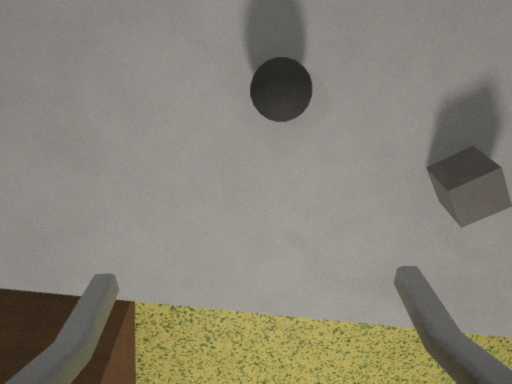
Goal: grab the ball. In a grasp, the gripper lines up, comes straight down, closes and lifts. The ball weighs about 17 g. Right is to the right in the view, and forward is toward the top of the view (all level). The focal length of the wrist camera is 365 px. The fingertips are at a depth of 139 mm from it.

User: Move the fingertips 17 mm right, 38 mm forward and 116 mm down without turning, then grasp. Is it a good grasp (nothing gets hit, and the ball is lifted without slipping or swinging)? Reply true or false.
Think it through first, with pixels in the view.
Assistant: Open fingertips: (193, 97) and (369, 93)
Their height above the table: 23 mm
Way in: clear.
The fingers overlap it by 15 mm from their tips.
Width at the pads: 36 mm
Once gripped, the pads press on it about 10° from head-on.
Weight: about 17 g
Center of mass: (281, 90), 2 mm horizontally from the middle of where it's gripped
The pads can hold that.
Answer: true

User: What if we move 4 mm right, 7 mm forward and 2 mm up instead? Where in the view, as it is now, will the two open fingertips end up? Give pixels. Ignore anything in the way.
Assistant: (123, 273) and (412, 266)

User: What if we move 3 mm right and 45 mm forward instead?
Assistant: (98, 179) and (430, 171)
